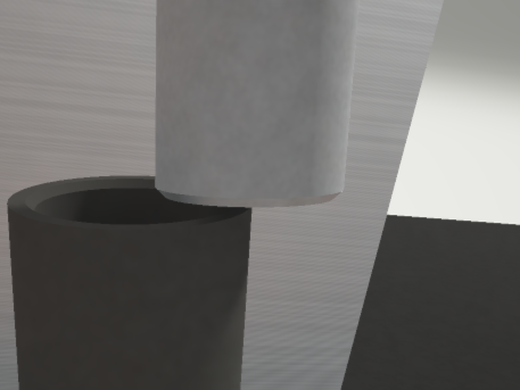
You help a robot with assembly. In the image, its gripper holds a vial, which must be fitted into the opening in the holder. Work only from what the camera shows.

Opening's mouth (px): [129, 198]
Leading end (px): [247, 196]
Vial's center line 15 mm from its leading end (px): [253, 51]
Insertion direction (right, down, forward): [0.00, 0.92, 0.39]
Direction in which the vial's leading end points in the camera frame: [0.00, 0.95, 0.30]
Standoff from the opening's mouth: 1.0 mm
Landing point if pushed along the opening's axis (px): [246, 205]

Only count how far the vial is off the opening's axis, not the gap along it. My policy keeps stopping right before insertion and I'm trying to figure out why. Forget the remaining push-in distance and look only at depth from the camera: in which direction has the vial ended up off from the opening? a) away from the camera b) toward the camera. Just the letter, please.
b

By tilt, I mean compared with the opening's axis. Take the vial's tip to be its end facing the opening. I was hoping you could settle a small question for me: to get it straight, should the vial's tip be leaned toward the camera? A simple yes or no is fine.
No

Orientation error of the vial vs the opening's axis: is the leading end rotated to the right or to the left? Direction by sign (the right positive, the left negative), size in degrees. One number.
1
